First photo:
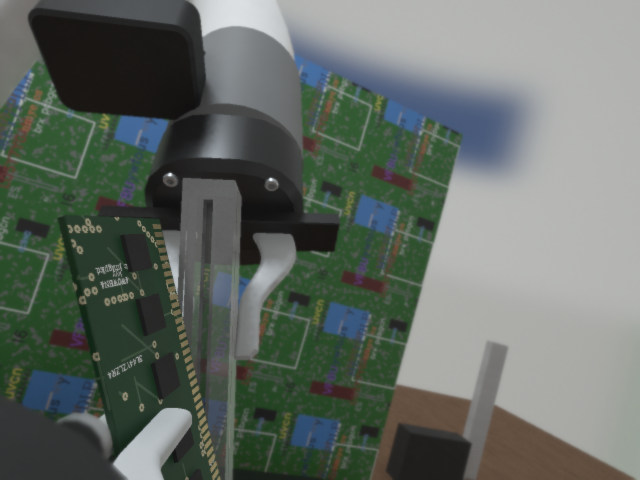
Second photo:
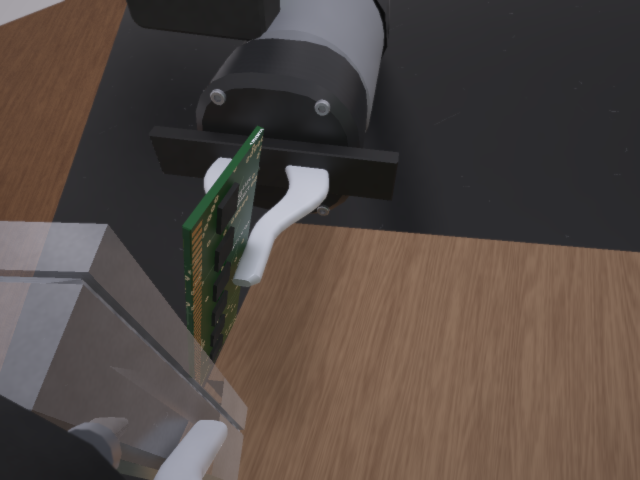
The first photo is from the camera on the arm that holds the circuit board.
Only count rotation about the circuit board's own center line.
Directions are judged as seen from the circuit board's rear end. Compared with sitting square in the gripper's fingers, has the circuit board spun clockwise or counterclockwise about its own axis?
Counterclockwise
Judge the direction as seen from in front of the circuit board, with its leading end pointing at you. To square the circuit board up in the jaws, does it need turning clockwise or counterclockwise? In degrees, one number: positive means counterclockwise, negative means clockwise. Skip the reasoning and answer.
14
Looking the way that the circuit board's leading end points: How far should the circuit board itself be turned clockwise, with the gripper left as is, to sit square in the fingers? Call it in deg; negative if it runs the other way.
14
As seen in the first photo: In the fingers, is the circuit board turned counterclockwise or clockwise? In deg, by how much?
Counterclockwise, 14 degrees
